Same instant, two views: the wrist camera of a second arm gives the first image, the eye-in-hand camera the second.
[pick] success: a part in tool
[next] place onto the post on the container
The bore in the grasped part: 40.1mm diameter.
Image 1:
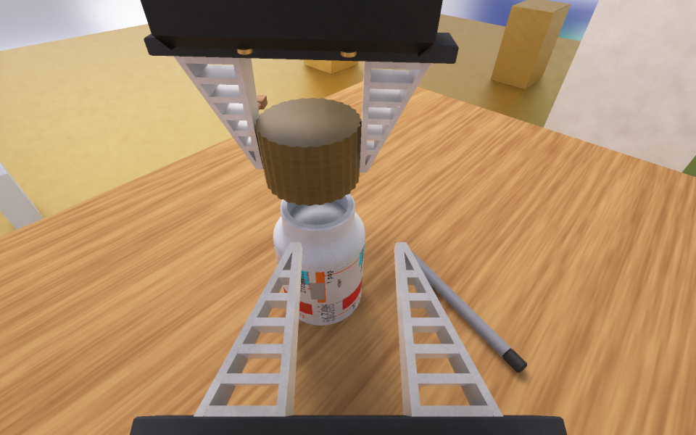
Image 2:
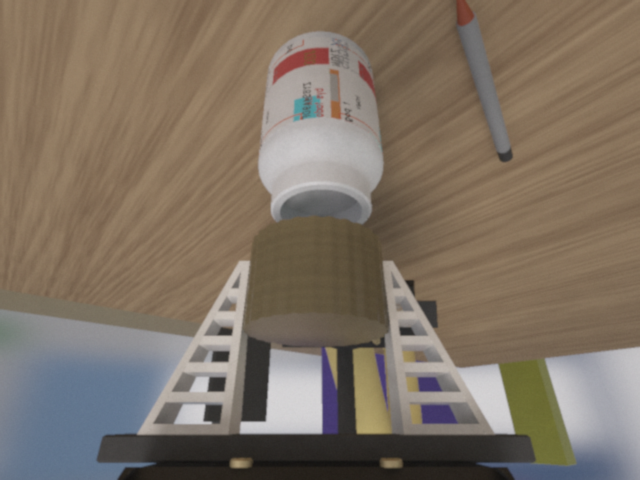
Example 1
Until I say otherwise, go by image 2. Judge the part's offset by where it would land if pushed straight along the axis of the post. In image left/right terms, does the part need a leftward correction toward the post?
No

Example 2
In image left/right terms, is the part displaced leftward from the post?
Yes

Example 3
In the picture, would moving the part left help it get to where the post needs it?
No

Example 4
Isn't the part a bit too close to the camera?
Yes

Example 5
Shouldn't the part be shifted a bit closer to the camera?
No

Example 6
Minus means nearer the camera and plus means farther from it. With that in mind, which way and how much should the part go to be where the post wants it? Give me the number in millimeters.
+2.2 mm
